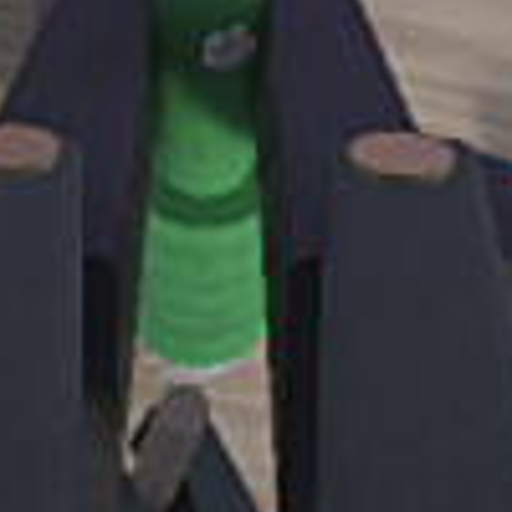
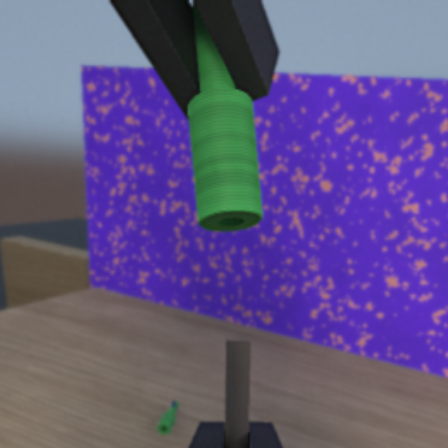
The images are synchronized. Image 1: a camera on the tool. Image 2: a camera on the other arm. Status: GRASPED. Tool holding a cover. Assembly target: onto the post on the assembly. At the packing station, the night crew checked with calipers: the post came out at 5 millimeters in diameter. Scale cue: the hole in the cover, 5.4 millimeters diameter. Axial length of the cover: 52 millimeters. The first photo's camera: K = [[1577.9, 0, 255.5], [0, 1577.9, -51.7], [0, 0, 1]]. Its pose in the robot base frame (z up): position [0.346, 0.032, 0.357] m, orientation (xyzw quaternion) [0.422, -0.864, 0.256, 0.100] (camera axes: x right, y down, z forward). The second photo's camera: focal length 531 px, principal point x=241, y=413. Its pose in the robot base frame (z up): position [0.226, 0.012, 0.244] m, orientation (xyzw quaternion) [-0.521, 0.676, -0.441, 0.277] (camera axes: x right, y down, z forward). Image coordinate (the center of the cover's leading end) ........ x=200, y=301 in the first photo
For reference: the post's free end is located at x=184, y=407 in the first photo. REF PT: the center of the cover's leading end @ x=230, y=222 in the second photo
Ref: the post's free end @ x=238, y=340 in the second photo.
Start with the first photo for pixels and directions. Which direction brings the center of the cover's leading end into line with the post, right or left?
right

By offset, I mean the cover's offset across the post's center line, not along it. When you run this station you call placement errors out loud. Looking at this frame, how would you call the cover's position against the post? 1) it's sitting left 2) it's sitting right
1

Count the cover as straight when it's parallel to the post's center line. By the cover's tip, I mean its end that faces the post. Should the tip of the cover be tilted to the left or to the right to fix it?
The tip should be tilted to the left.

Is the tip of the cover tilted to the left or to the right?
The tip is tilted to the right.
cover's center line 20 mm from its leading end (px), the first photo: x=204, y=171
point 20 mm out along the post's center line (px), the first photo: x=220, y=318
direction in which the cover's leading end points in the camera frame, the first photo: [-0.04, 0.66, 0.75]
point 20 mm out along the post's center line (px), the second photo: x=240, y=237
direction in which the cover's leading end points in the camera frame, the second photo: [0.09, 1.00, 0.03]
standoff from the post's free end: 23.0 mm
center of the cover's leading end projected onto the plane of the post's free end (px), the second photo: x=228, y=340
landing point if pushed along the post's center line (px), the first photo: x=160, y=405

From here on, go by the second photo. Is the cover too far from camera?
Yes

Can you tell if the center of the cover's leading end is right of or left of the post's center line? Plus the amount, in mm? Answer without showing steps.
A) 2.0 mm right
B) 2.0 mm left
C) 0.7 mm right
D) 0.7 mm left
B

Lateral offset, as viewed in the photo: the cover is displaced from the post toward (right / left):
Left
